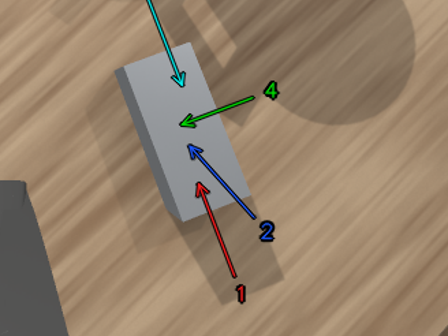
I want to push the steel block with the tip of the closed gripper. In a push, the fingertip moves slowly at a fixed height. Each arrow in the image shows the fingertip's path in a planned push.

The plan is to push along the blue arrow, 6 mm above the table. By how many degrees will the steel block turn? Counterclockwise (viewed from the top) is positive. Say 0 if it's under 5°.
0
